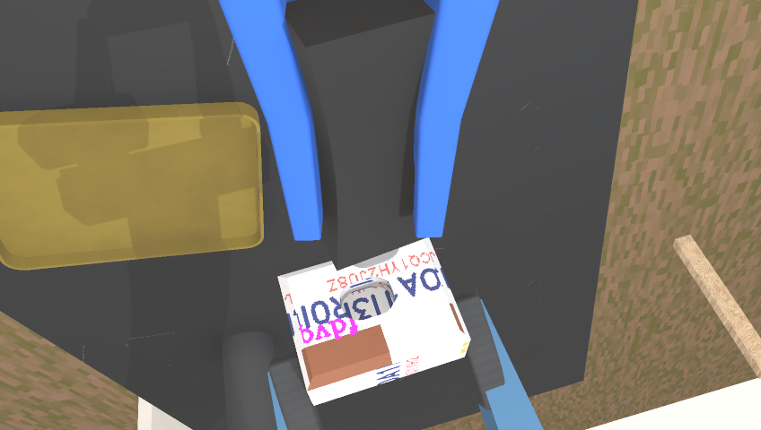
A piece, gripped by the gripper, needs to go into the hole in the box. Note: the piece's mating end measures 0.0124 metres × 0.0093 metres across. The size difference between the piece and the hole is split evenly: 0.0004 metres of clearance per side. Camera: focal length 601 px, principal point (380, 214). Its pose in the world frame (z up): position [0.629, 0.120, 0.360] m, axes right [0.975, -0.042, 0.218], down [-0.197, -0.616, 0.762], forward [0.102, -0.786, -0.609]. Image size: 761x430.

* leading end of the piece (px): (371, 249)
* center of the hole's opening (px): (367, 298)
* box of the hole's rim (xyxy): [339, 276, 394, 320]
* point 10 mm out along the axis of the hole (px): (365, 281)
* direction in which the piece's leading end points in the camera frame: [0.03, 0.67, 0.74]
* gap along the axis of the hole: 17.2 mm
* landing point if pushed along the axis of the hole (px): (373, 281)
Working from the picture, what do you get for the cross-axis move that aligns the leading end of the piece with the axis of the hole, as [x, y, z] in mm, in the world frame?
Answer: [-2.4, -0.5, 3.9]
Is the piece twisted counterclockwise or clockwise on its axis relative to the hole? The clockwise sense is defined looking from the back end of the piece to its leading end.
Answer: counterclockwise
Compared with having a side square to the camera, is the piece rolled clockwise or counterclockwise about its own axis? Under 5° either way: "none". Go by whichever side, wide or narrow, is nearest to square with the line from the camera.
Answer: counterclockwise
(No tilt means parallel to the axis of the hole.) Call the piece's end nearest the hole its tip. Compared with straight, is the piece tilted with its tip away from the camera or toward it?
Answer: It's tilted with its tip toward the camera.
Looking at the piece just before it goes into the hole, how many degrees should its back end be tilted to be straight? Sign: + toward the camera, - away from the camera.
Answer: +11.4°
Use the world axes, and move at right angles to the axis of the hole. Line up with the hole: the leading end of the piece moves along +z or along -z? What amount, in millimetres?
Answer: 3.9 mm +z
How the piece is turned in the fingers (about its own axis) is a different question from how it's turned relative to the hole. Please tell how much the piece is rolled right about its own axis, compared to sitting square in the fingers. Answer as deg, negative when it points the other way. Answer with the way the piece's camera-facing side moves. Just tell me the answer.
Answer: +22.8
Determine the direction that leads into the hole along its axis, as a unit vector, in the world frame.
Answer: [0.00, -0.99, -0.13]
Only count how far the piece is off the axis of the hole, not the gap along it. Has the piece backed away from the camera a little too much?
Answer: Yes
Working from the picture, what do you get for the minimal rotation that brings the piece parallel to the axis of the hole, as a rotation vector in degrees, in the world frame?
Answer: [11, 0, 2]
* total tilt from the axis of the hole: 11.4°
